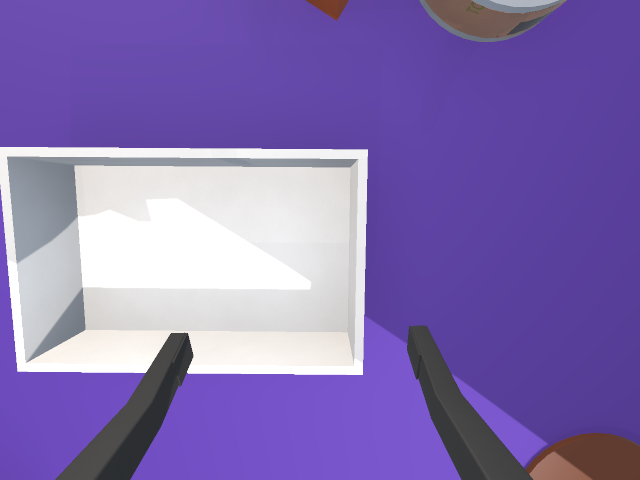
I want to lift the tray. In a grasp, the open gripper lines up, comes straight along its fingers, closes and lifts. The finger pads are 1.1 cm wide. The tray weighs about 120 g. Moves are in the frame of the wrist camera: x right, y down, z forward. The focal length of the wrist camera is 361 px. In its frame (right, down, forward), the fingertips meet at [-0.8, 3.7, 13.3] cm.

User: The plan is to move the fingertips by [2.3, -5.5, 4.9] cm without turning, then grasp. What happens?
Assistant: It's held firmly, and lifts cleanly.

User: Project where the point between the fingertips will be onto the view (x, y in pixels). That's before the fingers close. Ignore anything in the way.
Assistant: [351, 205]
